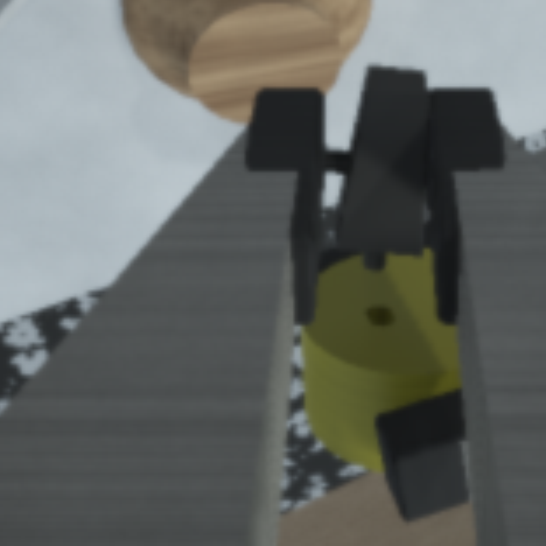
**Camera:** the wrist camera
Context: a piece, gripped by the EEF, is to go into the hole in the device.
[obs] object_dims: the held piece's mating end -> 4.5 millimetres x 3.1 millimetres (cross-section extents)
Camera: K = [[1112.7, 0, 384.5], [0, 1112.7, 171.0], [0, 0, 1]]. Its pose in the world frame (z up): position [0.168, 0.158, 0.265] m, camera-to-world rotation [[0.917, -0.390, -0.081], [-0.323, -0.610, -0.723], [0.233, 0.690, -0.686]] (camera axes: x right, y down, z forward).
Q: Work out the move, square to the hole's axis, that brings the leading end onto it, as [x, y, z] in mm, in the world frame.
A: [0.4, 0.5, 2.1]

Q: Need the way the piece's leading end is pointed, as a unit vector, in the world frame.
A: [-0.49, -0.82, 0.31]

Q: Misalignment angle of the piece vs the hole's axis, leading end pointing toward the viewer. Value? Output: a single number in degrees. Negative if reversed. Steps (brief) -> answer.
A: If it were straight, the piece would be seen about 58° from end-on
It's seen about 60° from end-on
Its tail end leans 60 - 58 = 2° away from the viewer, so its leading end points toward the viewer
Answer: 2

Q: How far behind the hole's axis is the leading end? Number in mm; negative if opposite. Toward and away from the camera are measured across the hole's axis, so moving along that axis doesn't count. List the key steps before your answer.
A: Leading end at (374, 262), hole at (380, 315)
Gap along the axis ≈ 6.9 mm
Pushed straight in, it lands at (375, 306)
Its miss has a component of 9.0 px away from the viewer
Scale that way ≈ 4.33 px/mm
Offset = 9.0 / 4.33 = 2.1 mm
Answer: 2.1

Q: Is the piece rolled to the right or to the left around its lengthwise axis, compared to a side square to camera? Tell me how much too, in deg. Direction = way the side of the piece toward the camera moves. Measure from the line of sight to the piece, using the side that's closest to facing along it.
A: Can't tell exactly from this view: probably between 27° left and 14° right. A closer look or another angle would help.

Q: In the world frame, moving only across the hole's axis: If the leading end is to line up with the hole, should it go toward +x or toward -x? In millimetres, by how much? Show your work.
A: Move to the right ≈ 0.7 mm, along [0.92, -0.32, 0.21]
Move away from the viewer ≈ -2.1 mm, along [0.09, -0.36, -0.93]
x: 0.7 × 0.92 + -2.1 × 0.09 = 0.5 mm
Answer: +x, 0.5 mm

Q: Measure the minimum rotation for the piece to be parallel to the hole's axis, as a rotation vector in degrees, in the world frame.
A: [1, 2, 7]

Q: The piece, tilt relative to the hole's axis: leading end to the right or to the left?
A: Left

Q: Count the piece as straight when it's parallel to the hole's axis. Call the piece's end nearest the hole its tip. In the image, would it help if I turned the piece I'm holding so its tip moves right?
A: Yes
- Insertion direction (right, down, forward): [0.01, 0.89, 0.46]
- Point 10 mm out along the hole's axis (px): (379, 250)
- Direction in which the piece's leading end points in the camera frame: [-0.11, 0.90, 0.42]
